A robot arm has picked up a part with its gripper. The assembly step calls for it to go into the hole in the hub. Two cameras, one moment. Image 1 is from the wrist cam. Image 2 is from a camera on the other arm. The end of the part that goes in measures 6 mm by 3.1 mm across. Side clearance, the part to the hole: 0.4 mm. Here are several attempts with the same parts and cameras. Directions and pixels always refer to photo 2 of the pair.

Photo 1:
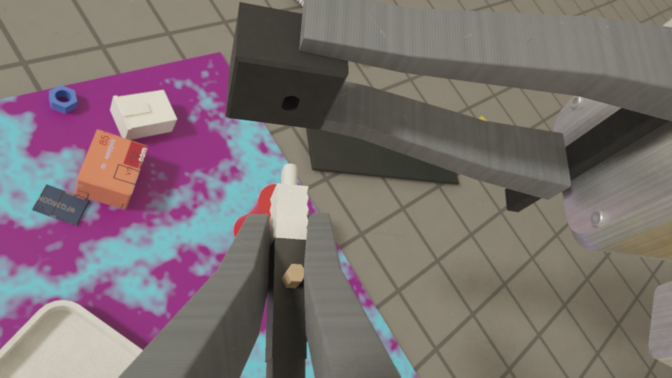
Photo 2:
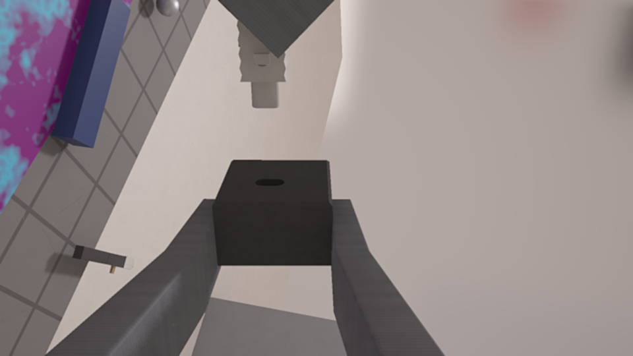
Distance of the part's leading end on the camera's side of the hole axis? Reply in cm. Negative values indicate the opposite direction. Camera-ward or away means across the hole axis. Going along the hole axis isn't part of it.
0.00

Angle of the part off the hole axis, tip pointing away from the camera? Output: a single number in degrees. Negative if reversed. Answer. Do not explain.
0

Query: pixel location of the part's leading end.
[265, 106]

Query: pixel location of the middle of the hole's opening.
[269, 182]

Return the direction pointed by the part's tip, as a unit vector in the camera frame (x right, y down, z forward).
[0.00, 0.91, 0.41]

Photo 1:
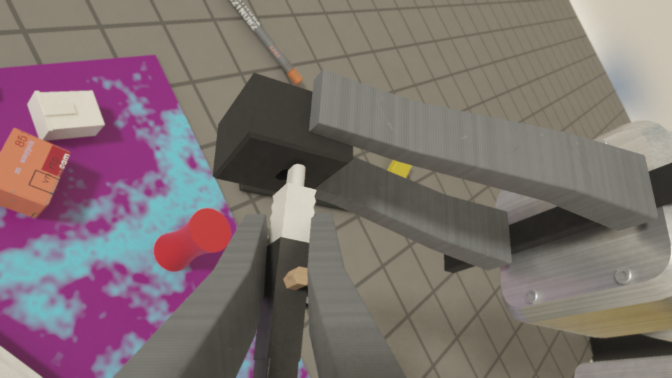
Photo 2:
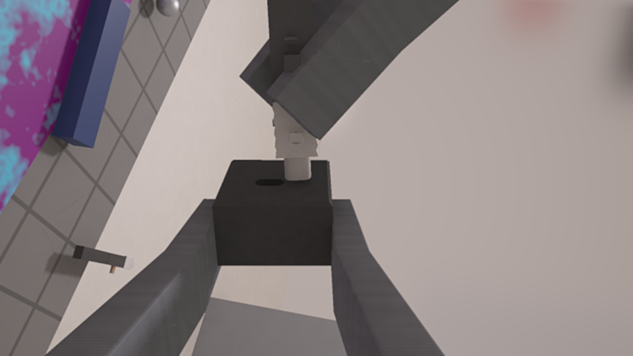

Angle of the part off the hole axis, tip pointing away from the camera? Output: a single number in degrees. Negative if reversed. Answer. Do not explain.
-3

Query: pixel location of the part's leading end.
[298, 177]

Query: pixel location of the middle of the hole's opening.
[269, 182]

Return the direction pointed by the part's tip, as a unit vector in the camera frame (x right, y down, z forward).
[0.03, 0.93, 0.37]

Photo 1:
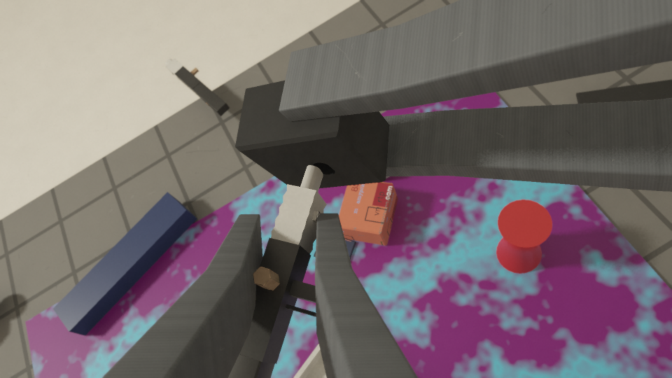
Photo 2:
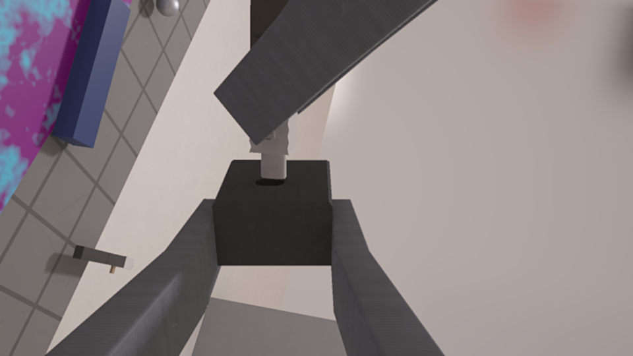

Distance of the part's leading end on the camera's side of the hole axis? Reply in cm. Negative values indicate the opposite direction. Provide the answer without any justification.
-0.17

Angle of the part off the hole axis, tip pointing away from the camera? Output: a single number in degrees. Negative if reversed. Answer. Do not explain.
-11

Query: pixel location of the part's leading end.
[273, 177]

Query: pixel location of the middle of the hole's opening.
[269, 182]

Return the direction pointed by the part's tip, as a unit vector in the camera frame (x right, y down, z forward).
[-0.03, 0.97, 0.22]

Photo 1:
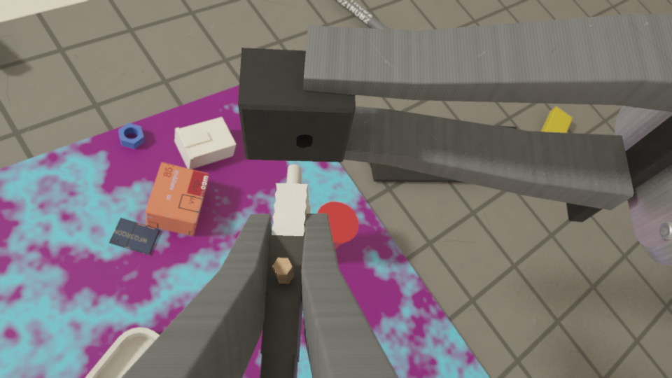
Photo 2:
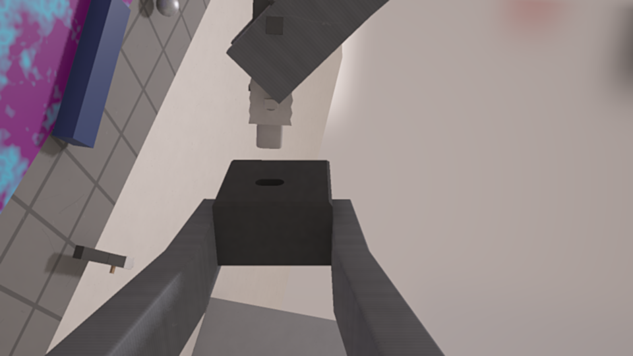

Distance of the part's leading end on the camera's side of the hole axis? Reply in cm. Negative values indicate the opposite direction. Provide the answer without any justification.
-0.22

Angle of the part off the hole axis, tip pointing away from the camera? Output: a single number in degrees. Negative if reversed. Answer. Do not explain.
-3

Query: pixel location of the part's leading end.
[269, 146]

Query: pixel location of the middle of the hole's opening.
[269, 182]

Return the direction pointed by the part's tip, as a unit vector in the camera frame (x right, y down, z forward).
[-0.07, 0.93, 0.36]

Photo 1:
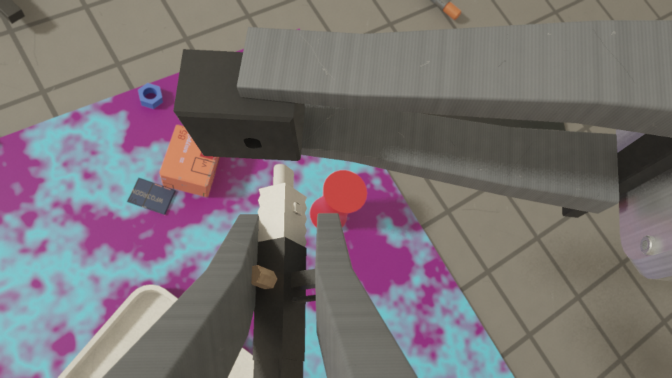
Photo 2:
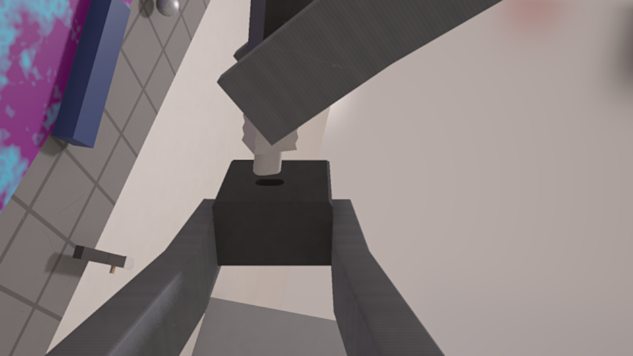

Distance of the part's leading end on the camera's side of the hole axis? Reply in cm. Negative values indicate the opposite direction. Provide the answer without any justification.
0.81

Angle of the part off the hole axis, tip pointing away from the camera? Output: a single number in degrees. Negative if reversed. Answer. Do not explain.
5

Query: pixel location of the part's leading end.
[266, 171]

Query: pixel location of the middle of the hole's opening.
[269, 182]

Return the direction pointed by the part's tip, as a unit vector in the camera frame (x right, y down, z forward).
[-0.12, 0.87, 0.48]

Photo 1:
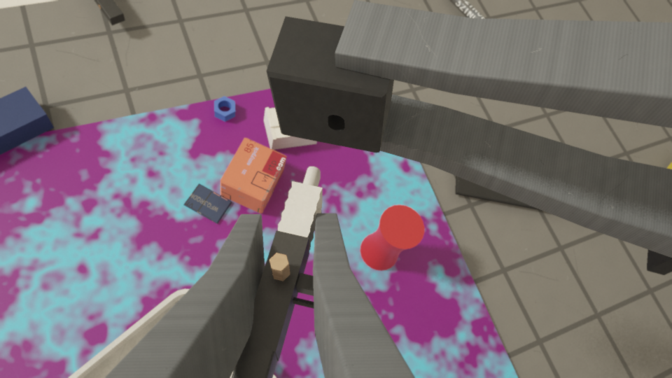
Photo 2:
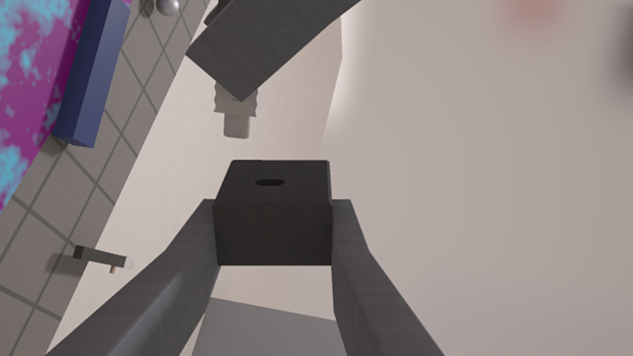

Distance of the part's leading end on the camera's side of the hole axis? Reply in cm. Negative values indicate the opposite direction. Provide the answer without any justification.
-0.43

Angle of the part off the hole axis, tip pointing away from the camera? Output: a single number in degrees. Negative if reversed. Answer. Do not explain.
1

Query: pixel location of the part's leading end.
[236, 136]

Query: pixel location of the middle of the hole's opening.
[269, 182]

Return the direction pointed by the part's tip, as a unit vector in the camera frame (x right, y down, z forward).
[-0.12, 0.90, 0.41]
